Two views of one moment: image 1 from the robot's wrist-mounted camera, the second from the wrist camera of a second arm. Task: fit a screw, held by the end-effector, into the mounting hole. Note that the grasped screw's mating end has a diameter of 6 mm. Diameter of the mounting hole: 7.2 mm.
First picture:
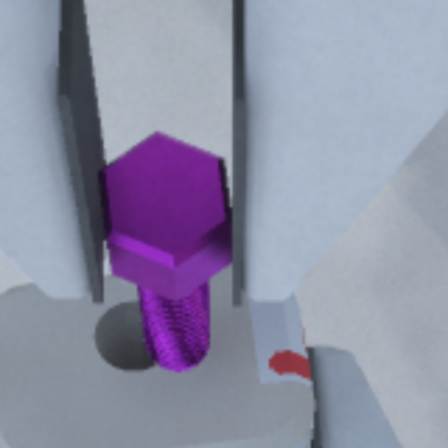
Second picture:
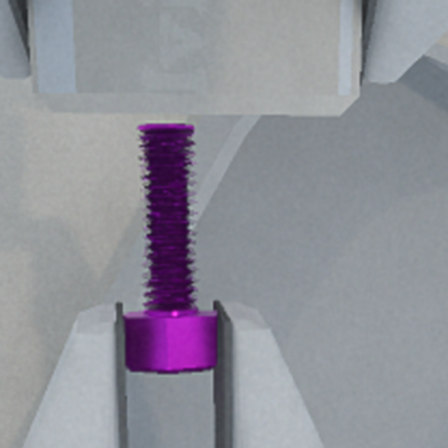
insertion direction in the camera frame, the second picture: [0.01, -0.95, -0.30]
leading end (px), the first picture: [178, 342]
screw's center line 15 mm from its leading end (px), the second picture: [170, 279]
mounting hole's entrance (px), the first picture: [133, 336]
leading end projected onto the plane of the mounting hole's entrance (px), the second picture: [166, 113]
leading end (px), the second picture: [166, 125]
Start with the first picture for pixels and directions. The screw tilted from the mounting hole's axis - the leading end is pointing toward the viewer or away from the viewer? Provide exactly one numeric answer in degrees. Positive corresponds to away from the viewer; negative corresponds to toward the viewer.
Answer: 6
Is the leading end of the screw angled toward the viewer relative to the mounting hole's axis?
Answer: no
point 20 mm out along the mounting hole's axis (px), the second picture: [208, 310]
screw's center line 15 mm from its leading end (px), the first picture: [170, 258]
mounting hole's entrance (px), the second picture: [206, 113]
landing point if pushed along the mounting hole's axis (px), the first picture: [178, 349]
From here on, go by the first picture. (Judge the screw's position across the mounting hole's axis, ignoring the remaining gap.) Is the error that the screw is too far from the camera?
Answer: No
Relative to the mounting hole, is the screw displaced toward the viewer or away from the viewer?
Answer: Toward the viewer
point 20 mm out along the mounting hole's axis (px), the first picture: [115, 193]
